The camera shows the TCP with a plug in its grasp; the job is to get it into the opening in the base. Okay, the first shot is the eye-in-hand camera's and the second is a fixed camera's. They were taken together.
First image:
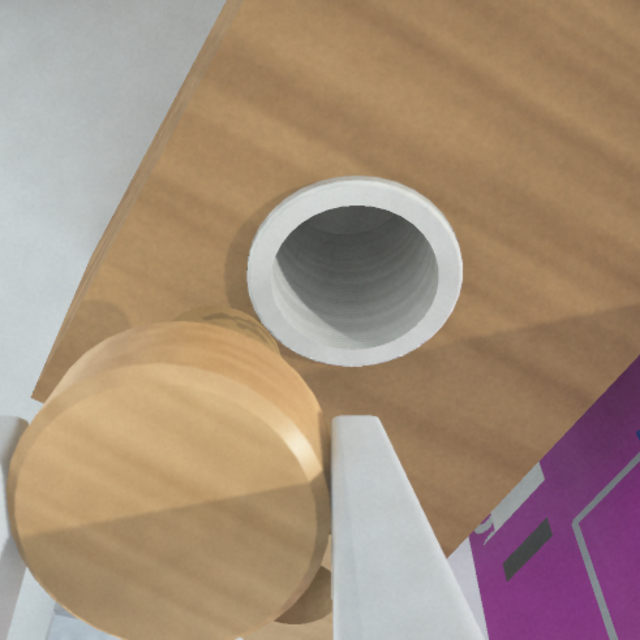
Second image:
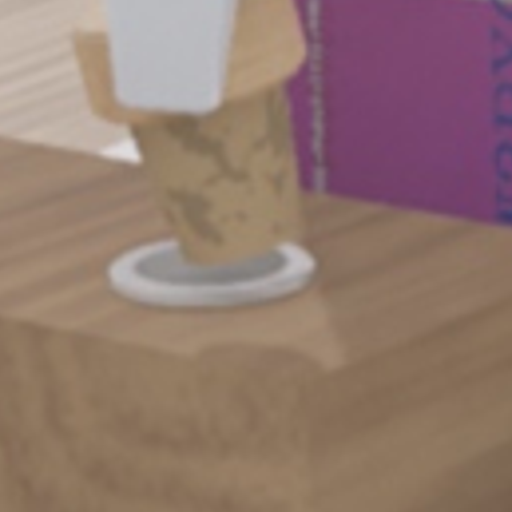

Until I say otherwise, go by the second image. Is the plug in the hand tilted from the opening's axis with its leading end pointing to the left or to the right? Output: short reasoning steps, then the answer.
Leading end at [244, 242]
10 mm back along its center line: [219, 155]
If it were straight, that would be at [240, 152]
The difference has a component of 21.0 px to the left
At about 9.39 px/mm, that's 21.0 / 9.39 = 2.2 mm
Its back end leans asin(2.2 / 10) = 13° that way, so its leading end points to the right
So: right
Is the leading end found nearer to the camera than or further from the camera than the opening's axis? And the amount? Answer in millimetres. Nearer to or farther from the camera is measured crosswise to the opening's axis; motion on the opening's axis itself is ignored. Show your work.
The second image: leading end at [244, 242], opening at [211, 263]
The first image: leading end at [216, 367], opening at [354, 280]
Let g be the gap along the axis, d the offset away from the second image's camera, and s the offset to the right in the second image
s ≈ 3.6 mm
In the second image it looks 2.2 mm out along the axis: 0.96 g + 0.28 d = 2.2
In the first image it looks -14.6 mm across the axis (right is positive): 1.0 d + 0.09 s = -14.6
Solving: g = 6.6 mm, d = -14.9 mm
So: 14.9 mm nearer
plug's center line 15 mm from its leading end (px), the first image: [193, 437]
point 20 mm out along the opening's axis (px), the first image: [364, 400]
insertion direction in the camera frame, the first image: [0.00, -0.51, 0.86]
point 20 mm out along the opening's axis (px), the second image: [204, 89]
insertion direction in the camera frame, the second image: [0.01, 0.98, 0.19]
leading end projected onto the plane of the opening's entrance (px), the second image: [246, 301]
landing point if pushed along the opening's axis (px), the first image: [222, 331]
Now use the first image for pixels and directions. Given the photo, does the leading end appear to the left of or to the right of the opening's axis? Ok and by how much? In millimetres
13.7 mm left
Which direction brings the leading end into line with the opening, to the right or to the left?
right
